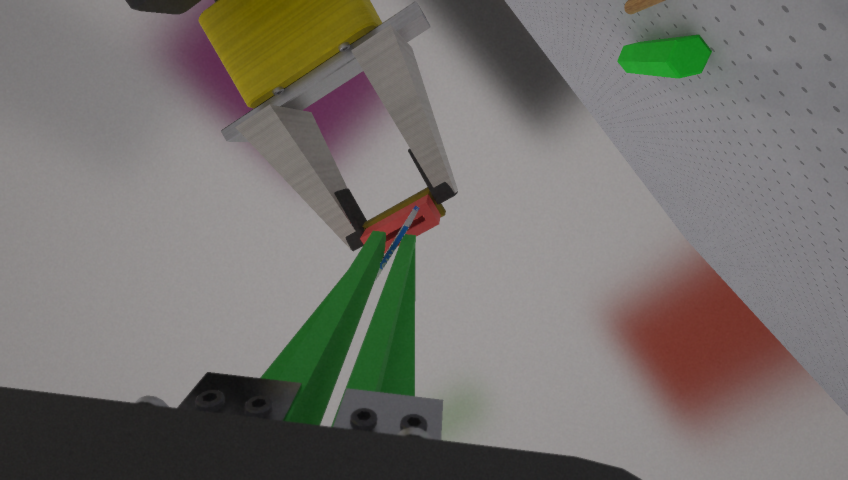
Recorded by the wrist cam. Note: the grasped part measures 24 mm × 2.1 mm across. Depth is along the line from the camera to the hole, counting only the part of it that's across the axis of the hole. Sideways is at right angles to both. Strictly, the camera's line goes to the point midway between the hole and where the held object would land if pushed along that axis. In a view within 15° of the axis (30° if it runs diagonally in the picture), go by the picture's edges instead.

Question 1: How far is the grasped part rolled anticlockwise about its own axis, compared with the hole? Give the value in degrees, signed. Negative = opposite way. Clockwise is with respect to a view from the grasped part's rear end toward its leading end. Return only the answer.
28

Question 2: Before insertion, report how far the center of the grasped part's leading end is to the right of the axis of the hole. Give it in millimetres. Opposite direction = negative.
1.2

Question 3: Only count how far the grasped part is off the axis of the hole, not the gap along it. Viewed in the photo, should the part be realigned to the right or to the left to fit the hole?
Left

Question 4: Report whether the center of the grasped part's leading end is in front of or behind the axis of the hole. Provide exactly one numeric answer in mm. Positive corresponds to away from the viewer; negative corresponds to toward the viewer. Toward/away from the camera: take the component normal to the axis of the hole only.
-1.4

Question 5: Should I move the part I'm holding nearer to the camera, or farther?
I should move it farther.

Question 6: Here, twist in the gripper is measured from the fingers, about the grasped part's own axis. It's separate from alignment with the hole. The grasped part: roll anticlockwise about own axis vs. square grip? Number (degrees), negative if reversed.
-26

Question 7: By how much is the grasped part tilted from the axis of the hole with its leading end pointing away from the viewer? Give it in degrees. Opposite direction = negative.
2

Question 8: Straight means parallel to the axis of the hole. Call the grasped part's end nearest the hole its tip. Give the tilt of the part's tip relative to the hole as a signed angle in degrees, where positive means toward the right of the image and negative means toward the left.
+3°

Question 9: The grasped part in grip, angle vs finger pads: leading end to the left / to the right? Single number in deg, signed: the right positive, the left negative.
2

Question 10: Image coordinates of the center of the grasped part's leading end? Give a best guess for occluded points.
(402,230)

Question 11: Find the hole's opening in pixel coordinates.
(399,231)

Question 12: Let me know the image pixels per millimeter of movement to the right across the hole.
2.4

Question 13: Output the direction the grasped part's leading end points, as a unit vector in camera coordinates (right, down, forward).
[0.11, -0.28, 0.95]

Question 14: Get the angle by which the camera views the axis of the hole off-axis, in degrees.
20 degrees

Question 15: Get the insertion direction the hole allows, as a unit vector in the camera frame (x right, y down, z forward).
[0.07, -0.33, 0.94]

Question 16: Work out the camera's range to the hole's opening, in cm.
20.7 cm

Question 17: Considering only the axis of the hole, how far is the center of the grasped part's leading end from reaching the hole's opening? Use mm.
0.5 mm

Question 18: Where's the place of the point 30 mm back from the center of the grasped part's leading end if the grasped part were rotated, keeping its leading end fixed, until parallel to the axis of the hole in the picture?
(393,255)
